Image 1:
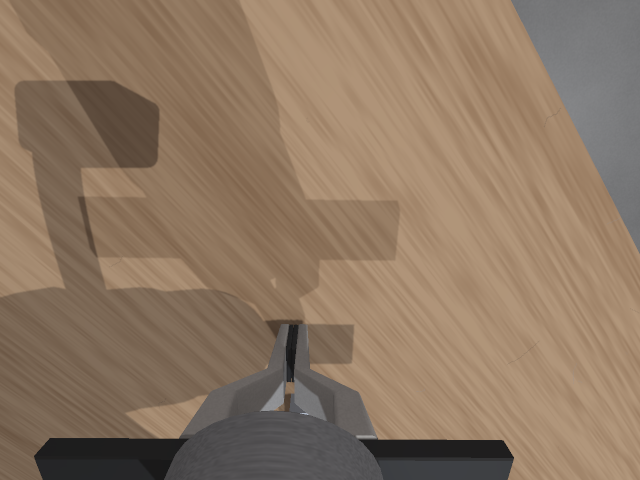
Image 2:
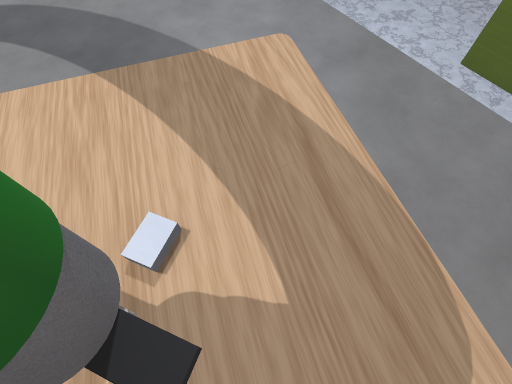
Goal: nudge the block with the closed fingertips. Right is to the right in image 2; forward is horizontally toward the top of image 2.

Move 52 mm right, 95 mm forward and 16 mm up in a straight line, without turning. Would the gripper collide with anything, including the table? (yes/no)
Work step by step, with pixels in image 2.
Path of the gripper's tip: [119, 324] to [212, 177]
Height above the table: 4 mm to 20 mm
After 28 mm, a finger hits the block at [144, 264].
Answer: yes
